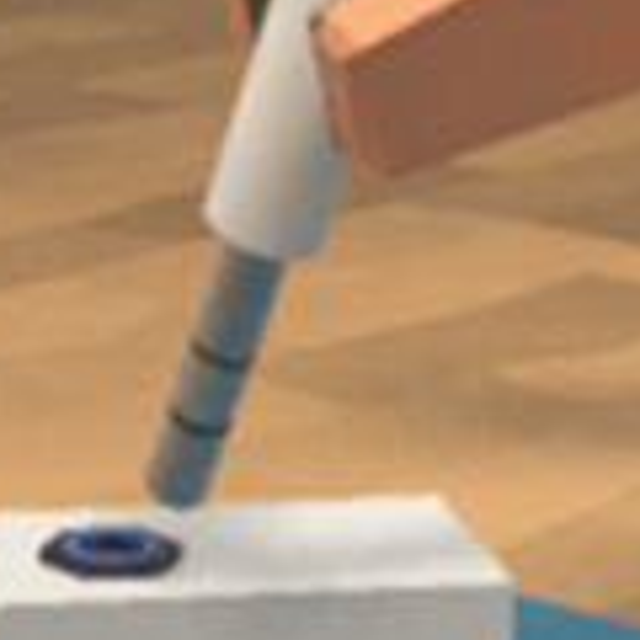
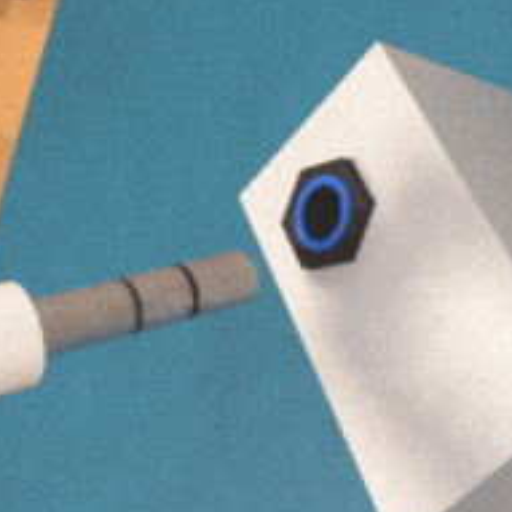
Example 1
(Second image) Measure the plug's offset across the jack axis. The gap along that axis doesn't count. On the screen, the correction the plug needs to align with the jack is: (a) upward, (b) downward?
(a) upward

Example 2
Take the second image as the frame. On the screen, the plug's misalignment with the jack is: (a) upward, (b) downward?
(b) downward

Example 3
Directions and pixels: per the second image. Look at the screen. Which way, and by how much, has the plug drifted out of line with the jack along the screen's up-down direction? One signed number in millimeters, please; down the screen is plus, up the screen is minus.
+9.3 mm

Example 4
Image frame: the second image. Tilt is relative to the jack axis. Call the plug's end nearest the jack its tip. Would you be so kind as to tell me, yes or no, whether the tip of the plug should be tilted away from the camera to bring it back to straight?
Yes

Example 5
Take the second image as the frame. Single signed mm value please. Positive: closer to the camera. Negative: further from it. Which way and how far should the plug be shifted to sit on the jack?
2.5

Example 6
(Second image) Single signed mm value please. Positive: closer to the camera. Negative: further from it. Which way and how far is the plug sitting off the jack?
-2.5

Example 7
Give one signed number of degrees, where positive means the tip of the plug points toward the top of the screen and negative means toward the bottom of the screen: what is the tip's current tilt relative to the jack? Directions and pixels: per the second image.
22
